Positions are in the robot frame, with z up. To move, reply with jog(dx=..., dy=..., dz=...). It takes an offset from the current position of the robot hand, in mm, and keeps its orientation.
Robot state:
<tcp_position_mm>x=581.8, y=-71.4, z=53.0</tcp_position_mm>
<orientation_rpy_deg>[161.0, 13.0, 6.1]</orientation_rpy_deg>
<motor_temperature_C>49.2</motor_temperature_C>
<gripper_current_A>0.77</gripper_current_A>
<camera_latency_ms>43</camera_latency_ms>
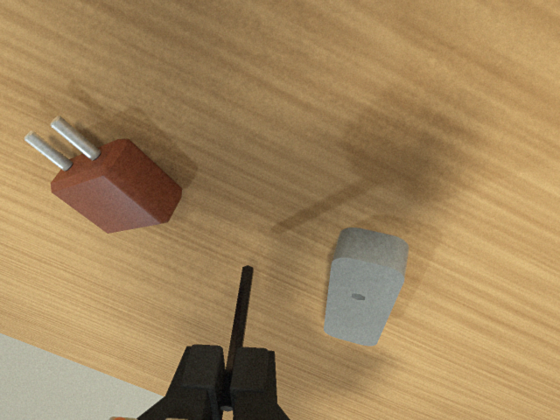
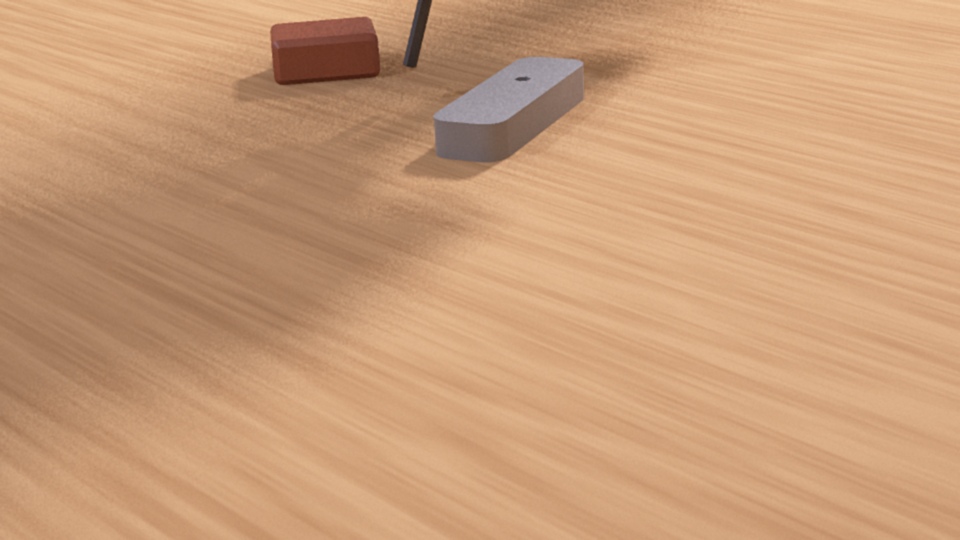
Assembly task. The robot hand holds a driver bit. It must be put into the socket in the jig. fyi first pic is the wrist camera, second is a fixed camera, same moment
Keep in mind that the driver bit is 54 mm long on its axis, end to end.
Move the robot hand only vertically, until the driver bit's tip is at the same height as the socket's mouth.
jog(dx=0.0, dy=0.0, dz=-0.8)
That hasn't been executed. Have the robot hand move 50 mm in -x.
jog(dx=-50.0, dy=0.0, dz=0.0)
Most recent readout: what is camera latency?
43 ms
